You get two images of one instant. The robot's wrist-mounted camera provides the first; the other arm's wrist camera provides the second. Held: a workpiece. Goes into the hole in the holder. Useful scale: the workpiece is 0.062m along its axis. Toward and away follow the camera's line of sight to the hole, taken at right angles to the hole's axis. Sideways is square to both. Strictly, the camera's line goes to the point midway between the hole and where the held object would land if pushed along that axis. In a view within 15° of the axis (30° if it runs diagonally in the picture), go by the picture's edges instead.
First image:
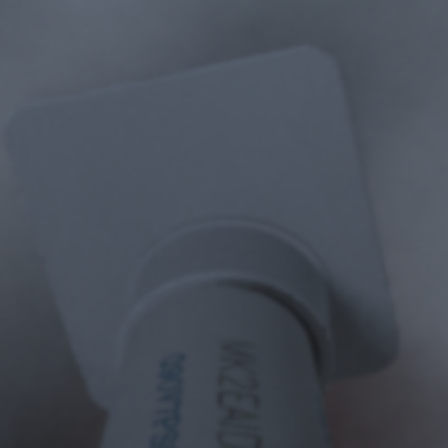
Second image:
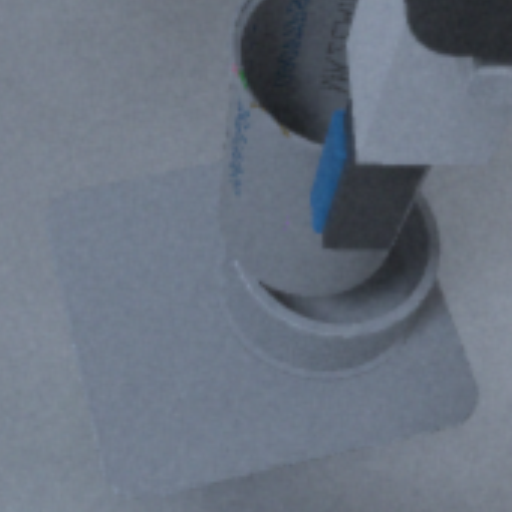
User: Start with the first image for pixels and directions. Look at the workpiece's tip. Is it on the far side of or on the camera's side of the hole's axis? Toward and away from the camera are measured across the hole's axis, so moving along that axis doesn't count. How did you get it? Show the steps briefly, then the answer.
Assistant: The first image: tip at (217, 363), hole at (224, 364)
The second image: tip at (306, 216), hole at (336, 237)
Let g be the gap along the axis, d the offset away from the first image's camera, and s the offset to the right in the first image
s ≈ -1.5 mm
In the first image it looks -0.2 mm out along the axis: 0.57 g + 0.82 d + 0.01 s = -0.2
In the second image it looks -7.9 mm across the axis (right is positive): 0.95 d - 0.32 s = -7.9
Solving: g = 12.4 mm, d = -8.8 mm
Final answer: camera's side
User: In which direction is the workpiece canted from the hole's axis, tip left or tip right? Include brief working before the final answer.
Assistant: Tip at (217, 363)
20 mm back along its center line: (216, 417)
If it were straight, that would be at (211, 417)
The difference has a component of 5.8 px right
At about 5.16 px/mm, that's 5.8 / 5.16 = 1.1 mm
Its back end leans asin(1.1 / 20) = 3° that way, so its tip points left
Final answer: left
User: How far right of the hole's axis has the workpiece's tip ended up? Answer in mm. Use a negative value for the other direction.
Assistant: -1.5
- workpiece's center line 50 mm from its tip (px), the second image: (343, 88)
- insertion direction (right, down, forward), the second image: [-0.03, 0.39, 0.92]
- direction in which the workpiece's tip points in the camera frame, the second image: [-0.02, 0.45, 0.89]
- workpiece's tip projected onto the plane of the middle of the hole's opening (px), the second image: (298, 240)
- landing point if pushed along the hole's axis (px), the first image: (220, 333)
